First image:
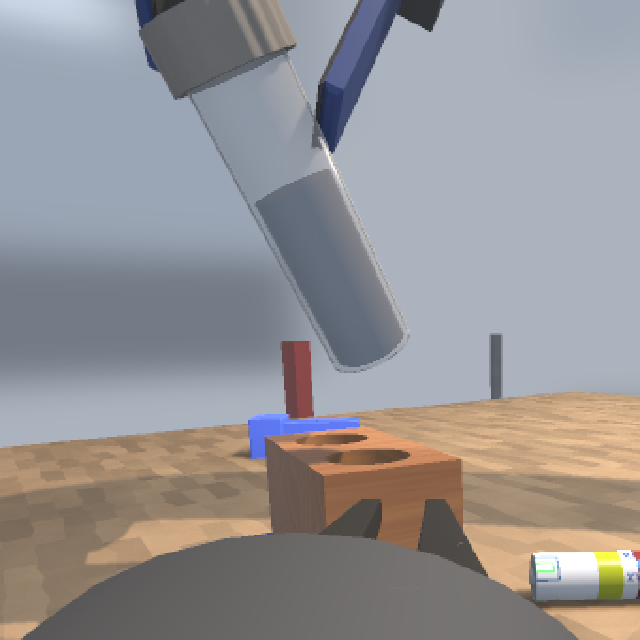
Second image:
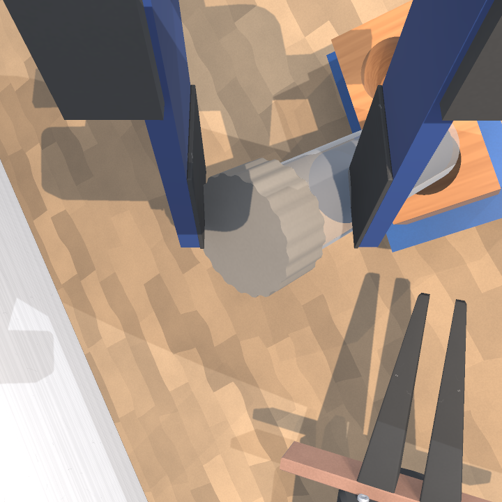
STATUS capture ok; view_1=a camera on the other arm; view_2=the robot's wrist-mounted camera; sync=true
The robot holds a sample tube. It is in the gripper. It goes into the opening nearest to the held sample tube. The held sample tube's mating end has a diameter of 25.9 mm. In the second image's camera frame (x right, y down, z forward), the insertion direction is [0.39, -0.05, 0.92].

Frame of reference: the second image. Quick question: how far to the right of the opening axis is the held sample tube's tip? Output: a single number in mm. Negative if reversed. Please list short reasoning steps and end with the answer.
Lower end at (425, 144), opening at (425, 161)
Gap along the axis ≈ 32.5 mm
Pushed straight in, it lands at (433, 154)
Its miss has a component of 8.0 px to the right
Scale that way ≈ 2.59 px/mm
Offset = 8.0 / 2.59 = 3.1 mm
Final answer: 3.1
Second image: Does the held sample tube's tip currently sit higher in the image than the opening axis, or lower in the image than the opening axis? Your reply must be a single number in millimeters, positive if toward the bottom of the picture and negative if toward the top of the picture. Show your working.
Lower end at (425, 144), opening at (425, 161)
Gap along the axis ≈ 32.5 mm
Pushed straight in, it lands at (433, 154)
Its miss has a component of 6.1 px toward the top of the picture
Scale that way ≈ 2.5 px/mm
Offset = 6.1 / 2.5 = 2.4 mm
Final answer: -2.4
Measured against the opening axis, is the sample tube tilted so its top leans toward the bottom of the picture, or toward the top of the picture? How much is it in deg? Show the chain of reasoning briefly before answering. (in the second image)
Lower end at (425, 144)
50 mm back along its center line: (340, 186)
If it were straight, that would be at (405, 119)
The difference has a component of 60.5 px toward the bottom of the picture
At about 3.62 px/mm, that's 60.5 / 3.62 = 16.7 mm
Its top leans asin(16.7 / 50) = 20° that way, so its lower end points toward the top of the picture
Final answer: 20° down
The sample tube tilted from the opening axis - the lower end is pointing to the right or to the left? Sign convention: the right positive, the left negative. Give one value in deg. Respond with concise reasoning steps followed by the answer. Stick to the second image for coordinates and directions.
Lower end at (425, 144)
50 mm back along its center line: (340, 186)
If it were straight, that would be at (405, 119)
The difference has a component of 69.4 px to the left
At about 3.61 px/mm, that's 69.4 / 3.61 = 19.2 mm
Its top leans asin(19.2 / 50) = 23° that way, so its lower end points to the right
Final answer: 23
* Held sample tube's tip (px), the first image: (372, 351)
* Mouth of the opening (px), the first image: (367, 456)
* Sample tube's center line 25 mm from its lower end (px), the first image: (336, 277)
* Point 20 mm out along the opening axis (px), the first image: (364, 392)
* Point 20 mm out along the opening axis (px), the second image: (419, 155)
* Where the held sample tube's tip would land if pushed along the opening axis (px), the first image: (377, 454)
